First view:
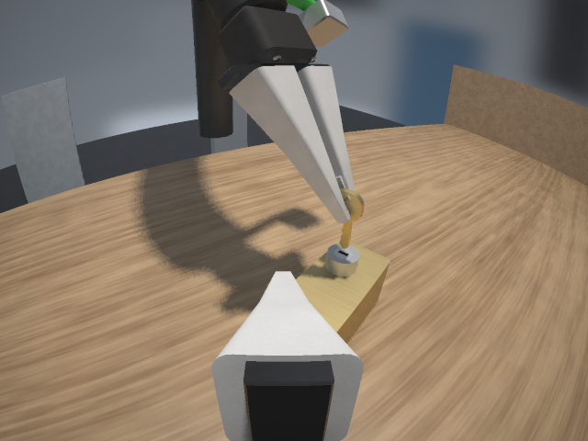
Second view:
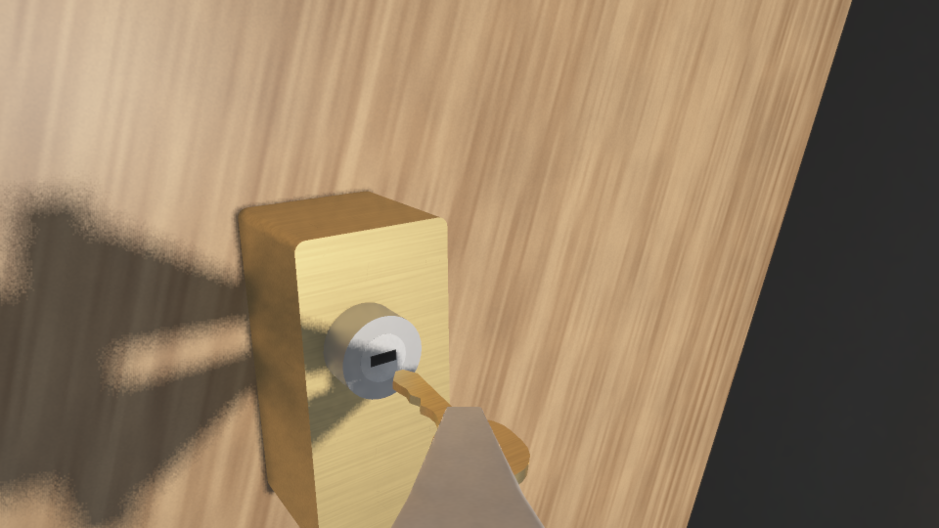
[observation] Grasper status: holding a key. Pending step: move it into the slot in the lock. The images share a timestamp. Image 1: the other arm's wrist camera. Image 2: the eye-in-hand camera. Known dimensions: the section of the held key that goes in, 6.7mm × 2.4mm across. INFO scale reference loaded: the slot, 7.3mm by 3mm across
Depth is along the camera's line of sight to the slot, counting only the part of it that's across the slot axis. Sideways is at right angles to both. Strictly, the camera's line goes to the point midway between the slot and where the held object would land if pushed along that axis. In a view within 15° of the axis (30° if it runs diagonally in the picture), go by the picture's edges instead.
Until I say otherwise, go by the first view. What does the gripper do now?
Tilt the key's back end 3° right and 8° to the far side, pivoting on its tip. Shift the key 2.2 mm to the far side. Then slide it straight in.
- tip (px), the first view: (344, 247)
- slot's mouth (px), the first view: (343, 253)
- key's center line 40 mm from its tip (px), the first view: (348, 196)
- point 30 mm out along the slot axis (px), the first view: (350, 214)
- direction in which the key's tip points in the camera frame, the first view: [0.05, 0.78, 0.63]
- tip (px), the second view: (398, 374)
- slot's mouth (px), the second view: (383, 358)
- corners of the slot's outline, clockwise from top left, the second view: (370, 356), (396, 349), (396, 359), (370, 367)
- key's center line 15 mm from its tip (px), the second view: (431, 407)
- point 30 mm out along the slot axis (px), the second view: (451, 407)
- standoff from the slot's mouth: 6.3 mm
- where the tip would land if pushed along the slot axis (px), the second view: (386, 365)
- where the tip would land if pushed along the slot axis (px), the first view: (342, 255)
